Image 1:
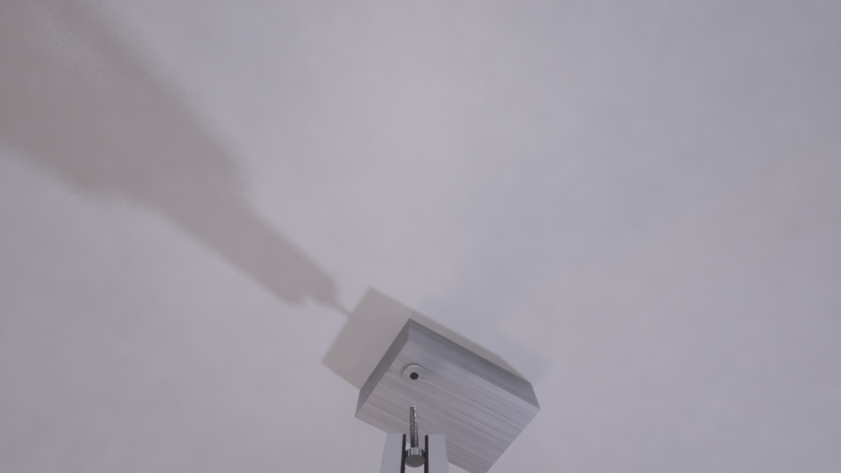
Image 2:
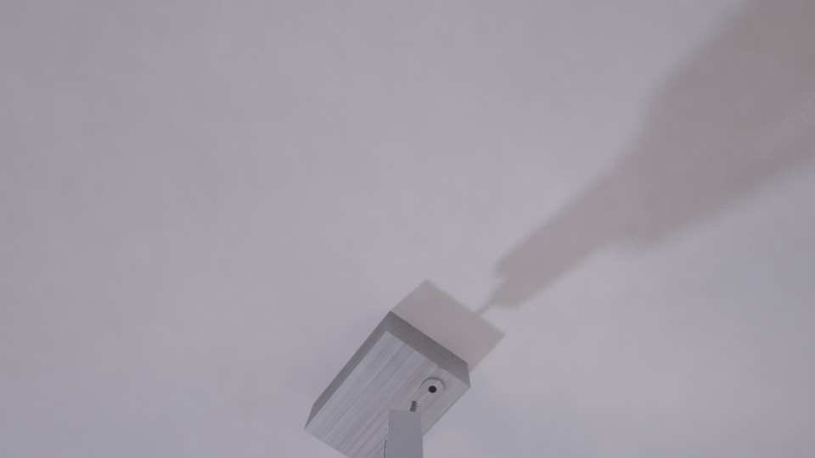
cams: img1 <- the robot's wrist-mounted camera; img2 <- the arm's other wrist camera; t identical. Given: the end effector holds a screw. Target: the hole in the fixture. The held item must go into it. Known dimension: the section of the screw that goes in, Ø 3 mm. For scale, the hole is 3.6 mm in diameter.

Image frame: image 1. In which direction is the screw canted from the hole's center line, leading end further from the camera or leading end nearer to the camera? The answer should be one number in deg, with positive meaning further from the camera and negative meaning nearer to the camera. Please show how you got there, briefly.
If it were straight, the screw would be seen about 41° from end-on
It's seen about 49° from end-on
Its back end leans 49 - 41 = 8° further from the camera, so its leading end points nearer to the camera
Final answer: -8
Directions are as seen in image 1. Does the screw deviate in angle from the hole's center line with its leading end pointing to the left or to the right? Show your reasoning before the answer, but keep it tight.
Leading end at (413, 408)
20 mm back along its center line: (414, 454)
If it were straight, that would be at (412, 448)
The difference has a component of 2.5 px to the right
At about 2.88 px/mm, that's 2.5 / 2.88 = 0.9 mm
Its back end leans asin(0.9 / 20) = 3° that way, so its leading end points to the left
Final answer: left
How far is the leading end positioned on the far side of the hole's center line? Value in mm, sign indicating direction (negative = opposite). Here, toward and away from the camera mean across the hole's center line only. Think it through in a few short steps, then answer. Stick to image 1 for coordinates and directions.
Image 1: leading end at (413, 408), hole at (414, 376)
Image 2: leading end at (414, 403), hole at (432, 389)
Let g be the gap along the axis, d the offset away from image 1's camera, and s the offset to the right in image 1
s ≈ -0.1 mm
In image 1 it looks 11.8 mm out along the axis: 0.6 g + 0.8 d = 11.8
In image 2 it looks -7.2 mm across the axis (right is positive): -0.99 d - 0.13 s = -7.2
Solving: g = 10.0 mm, d = 7.3 mm
Final answer: 7.3
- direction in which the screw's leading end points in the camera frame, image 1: [-0.04, -0.46, 0.89]
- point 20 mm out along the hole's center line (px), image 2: (432, 424)
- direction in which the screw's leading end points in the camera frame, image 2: [0.19, -0.32, 0.93]
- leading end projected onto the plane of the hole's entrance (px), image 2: (415, 387)
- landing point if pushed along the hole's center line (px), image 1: (413, 391)
